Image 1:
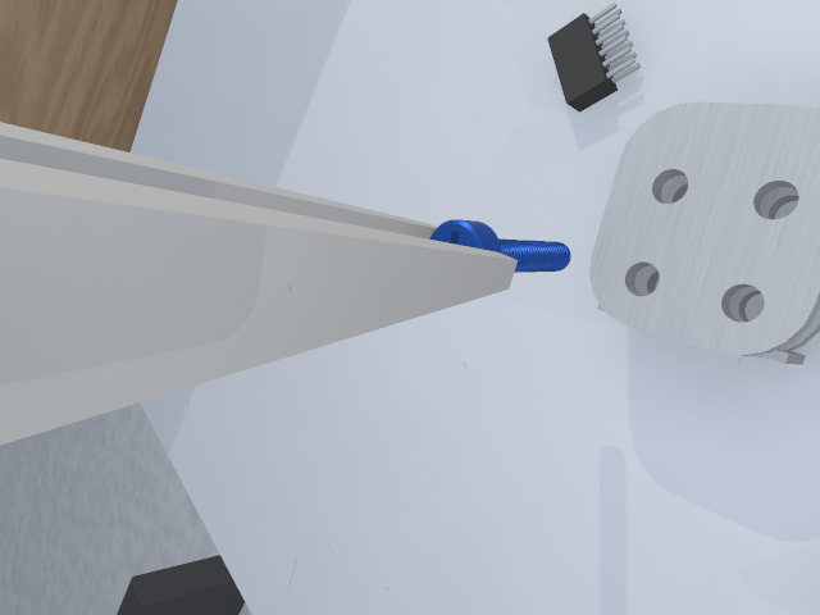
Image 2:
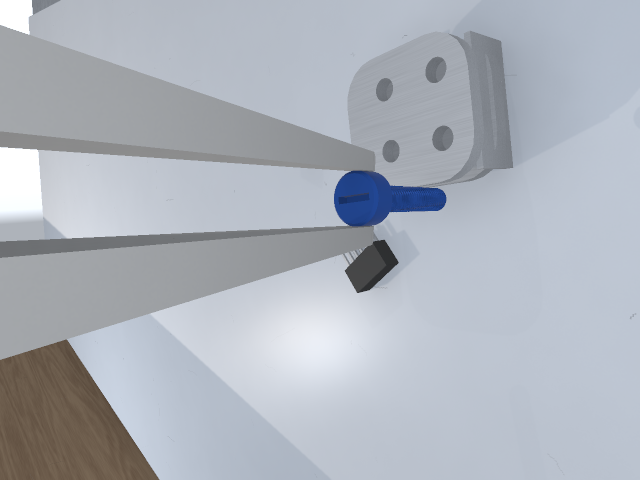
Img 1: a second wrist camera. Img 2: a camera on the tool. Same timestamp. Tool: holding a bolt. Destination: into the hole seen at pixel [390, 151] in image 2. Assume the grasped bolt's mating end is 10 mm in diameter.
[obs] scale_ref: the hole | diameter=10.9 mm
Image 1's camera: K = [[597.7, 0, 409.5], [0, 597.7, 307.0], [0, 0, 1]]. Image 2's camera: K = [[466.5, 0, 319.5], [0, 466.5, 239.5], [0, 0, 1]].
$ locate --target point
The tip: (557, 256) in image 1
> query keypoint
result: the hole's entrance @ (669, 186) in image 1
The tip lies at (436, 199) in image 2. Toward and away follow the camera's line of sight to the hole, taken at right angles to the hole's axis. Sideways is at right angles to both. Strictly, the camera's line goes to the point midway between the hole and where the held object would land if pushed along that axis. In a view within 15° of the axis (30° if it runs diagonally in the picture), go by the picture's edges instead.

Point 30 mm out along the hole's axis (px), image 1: (631, 161)
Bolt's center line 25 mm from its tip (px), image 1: (518, 256)
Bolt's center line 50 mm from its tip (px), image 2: (367, 198)
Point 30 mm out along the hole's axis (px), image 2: (346, 150)
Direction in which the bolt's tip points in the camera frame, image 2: [0.67, -0.06, 0.74]
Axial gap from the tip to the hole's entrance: 8 mm
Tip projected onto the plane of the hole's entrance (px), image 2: (447, 198)
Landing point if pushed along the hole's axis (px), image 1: (569, 259)
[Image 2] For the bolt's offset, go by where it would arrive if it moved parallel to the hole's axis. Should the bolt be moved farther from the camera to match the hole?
Yes
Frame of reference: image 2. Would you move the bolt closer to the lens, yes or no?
No
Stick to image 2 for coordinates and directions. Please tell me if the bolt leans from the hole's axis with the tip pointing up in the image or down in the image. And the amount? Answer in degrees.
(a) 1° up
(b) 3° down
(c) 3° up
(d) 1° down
b
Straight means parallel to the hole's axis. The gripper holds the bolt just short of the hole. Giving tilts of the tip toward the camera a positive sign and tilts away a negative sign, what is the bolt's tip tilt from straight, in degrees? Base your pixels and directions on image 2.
-7°
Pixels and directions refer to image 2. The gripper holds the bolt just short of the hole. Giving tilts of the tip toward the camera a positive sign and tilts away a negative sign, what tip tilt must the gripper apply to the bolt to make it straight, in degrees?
+7°
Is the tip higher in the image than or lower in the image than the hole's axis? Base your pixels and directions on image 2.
Lower
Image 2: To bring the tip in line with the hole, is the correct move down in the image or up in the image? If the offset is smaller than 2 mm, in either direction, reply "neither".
Up
